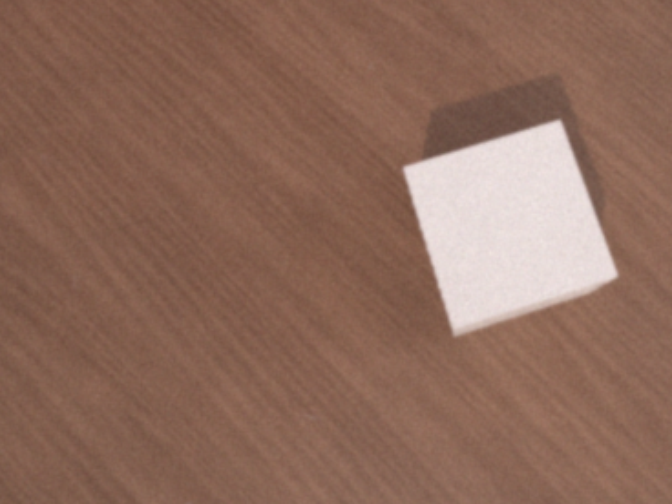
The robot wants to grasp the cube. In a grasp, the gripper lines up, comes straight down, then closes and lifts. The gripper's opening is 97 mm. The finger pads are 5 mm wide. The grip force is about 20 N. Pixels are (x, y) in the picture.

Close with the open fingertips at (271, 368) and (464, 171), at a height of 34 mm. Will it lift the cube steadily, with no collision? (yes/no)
no
